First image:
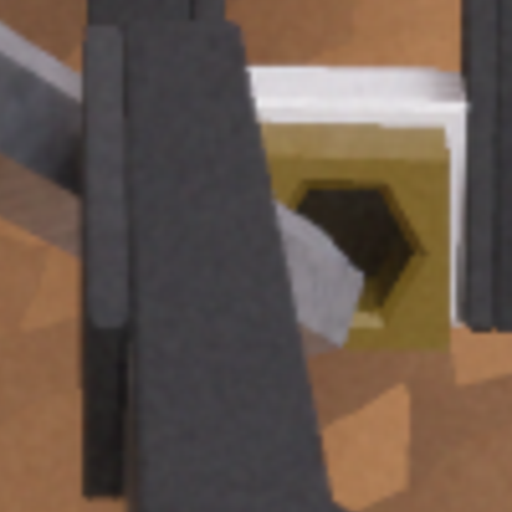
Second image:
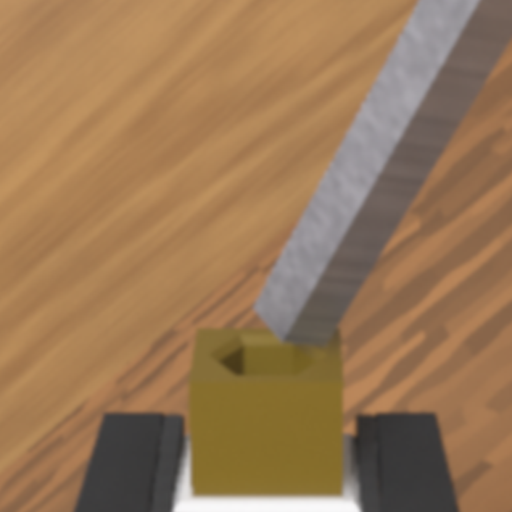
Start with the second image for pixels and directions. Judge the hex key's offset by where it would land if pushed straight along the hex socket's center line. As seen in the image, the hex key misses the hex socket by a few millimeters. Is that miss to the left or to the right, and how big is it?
To the right, 2 mm

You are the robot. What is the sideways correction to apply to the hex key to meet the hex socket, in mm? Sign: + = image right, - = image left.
-2 mm

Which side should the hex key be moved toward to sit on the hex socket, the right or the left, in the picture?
left

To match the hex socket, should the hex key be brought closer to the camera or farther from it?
Closer

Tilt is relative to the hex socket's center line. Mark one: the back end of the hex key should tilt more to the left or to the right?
left

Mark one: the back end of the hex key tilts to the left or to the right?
right

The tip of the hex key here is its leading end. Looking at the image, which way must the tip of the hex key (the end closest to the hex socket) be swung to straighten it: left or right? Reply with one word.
right

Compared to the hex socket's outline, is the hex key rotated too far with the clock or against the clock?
against

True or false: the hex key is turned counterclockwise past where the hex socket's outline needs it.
True

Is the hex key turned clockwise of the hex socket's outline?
No.

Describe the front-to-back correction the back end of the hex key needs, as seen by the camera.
Leaning away from the camera
